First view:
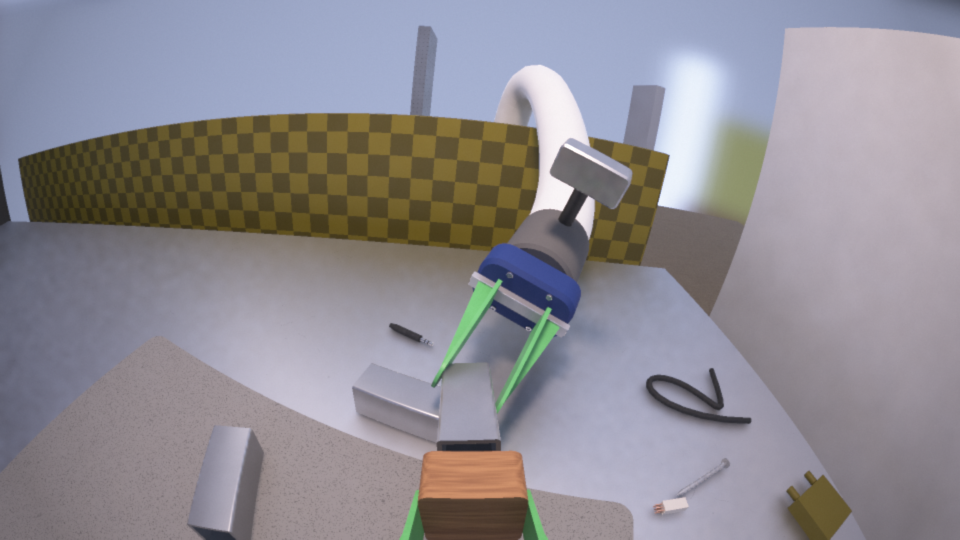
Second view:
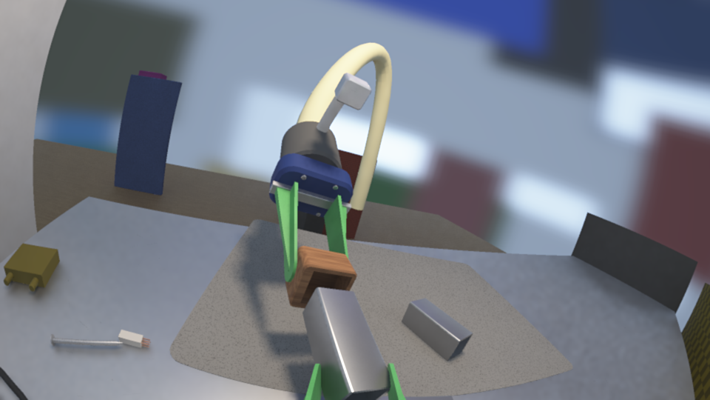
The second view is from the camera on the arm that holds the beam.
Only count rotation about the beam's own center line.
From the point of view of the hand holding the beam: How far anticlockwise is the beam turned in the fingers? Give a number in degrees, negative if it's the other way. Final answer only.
-28
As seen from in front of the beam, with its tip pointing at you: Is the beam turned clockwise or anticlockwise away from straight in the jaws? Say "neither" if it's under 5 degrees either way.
anticlockwise
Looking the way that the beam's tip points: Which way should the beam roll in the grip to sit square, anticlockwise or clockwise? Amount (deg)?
anticlockwise, 28 degrees
